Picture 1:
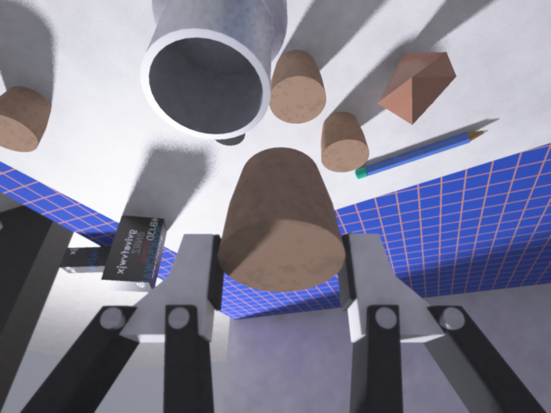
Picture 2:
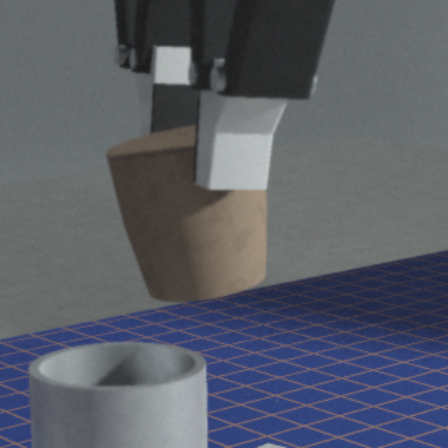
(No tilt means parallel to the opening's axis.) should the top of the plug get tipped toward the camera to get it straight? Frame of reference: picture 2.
no
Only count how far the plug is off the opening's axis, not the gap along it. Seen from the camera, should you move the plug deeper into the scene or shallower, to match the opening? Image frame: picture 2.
Shallower
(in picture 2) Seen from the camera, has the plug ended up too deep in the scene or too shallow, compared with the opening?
Too deep
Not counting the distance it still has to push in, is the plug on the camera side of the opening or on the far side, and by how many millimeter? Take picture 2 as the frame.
On the far side, 27 mm.
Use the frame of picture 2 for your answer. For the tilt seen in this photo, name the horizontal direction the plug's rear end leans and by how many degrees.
Left, 8°
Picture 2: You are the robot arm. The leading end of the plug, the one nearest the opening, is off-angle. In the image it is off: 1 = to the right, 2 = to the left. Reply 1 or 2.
1
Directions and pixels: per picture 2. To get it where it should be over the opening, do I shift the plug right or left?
left
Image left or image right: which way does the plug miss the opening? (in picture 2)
Image right
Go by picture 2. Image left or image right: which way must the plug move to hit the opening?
Image left
